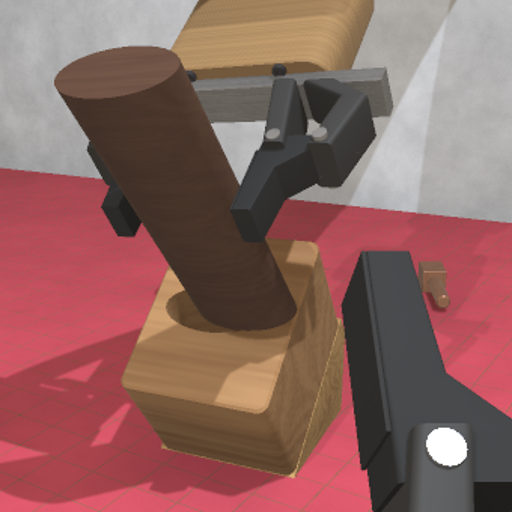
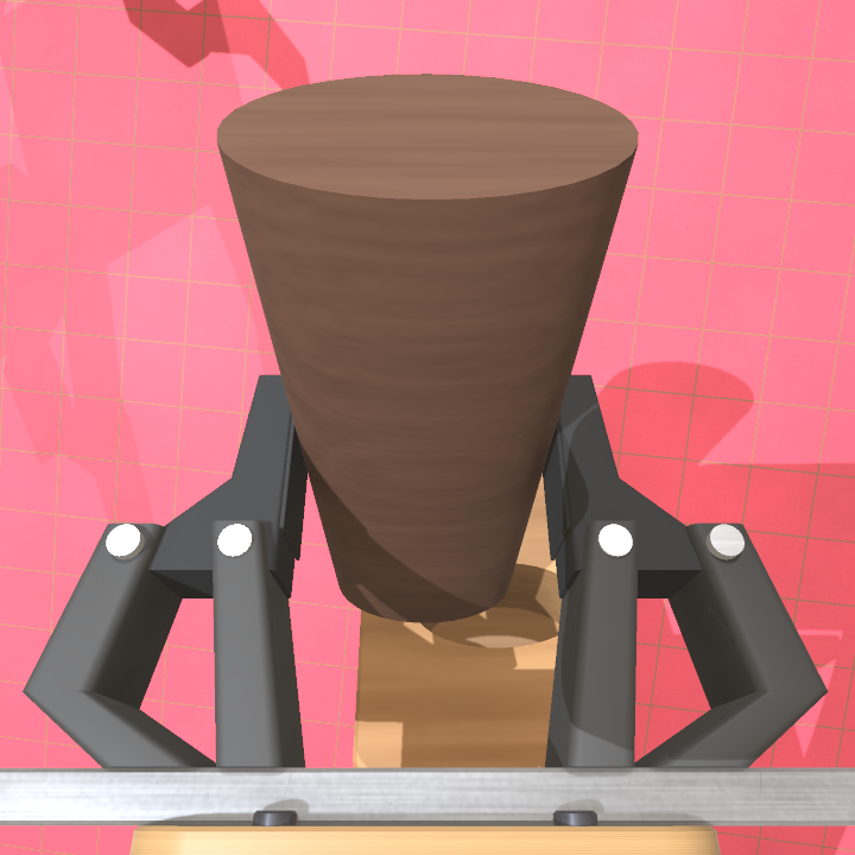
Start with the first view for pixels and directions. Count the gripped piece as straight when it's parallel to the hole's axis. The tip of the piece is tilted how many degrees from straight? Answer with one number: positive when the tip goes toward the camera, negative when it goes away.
+2°
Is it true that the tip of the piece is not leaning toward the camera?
No
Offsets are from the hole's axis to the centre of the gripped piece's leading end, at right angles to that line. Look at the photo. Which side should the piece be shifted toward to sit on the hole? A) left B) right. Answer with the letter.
A
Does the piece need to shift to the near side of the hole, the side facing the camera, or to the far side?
far
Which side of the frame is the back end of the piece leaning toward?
Left
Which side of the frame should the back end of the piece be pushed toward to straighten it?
Right
